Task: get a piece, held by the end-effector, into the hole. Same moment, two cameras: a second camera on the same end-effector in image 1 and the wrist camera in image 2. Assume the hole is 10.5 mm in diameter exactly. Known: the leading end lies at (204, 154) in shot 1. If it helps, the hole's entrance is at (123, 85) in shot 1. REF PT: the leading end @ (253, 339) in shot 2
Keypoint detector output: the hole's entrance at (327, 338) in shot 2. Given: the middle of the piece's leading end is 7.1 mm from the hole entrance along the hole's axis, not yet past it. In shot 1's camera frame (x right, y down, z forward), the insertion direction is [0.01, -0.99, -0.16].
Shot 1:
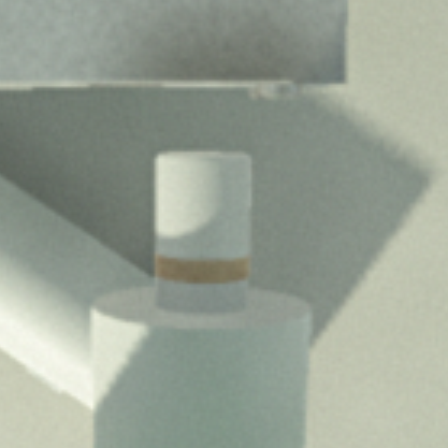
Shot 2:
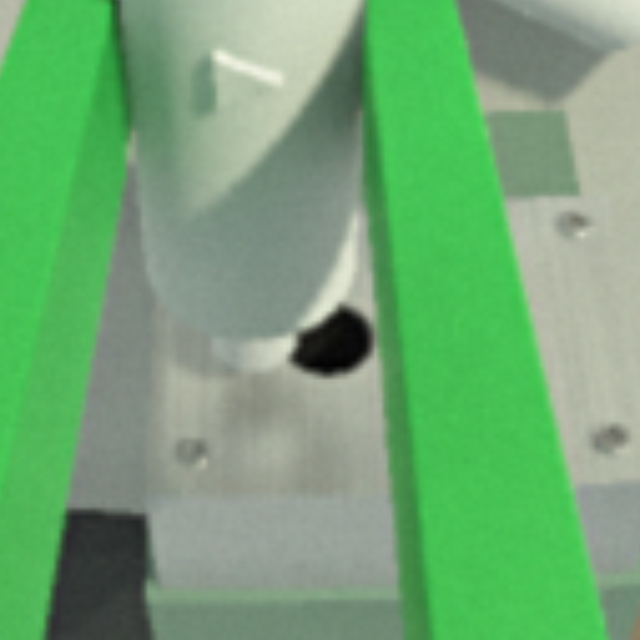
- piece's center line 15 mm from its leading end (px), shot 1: (201, 298)
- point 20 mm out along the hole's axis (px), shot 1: (123, 269)
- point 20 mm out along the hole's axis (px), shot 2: (328, 236)
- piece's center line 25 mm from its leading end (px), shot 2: (248, 202)
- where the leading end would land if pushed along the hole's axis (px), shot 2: (255, 373)
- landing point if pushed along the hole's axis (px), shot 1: (204, 84)
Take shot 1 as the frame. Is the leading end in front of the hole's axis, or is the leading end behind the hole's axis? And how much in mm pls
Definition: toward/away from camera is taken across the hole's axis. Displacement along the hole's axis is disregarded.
5.6 mm in front
